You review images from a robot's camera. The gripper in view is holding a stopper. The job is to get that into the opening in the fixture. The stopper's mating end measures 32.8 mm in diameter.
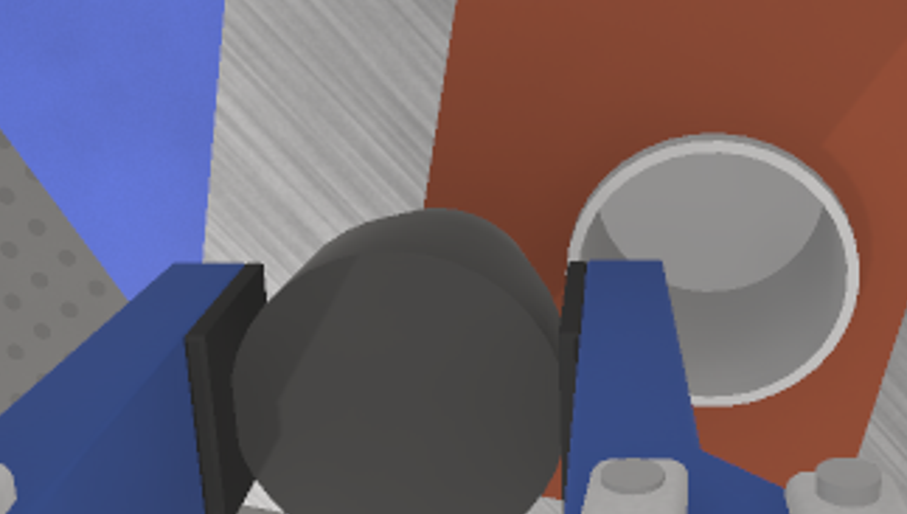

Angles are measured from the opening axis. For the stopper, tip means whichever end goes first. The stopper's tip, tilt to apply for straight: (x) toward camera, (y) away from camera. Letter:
x
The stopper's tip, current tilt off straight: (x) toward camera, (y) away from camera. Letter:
y
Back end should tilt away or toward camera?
away
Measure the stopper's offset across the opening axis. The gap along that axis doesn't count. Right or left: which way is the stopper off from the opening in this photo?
It's off to the left.
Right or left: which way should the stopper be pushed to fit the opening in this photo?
It should be pushed to the right.
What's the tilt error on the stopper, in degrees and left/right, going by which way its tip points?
1.6° left
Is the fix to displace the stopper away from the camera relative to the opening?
No
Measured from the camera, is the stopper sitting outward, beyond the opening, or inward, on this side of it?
Outward
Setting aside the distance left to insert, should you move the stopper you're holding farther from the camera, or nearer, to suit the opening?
Nearer
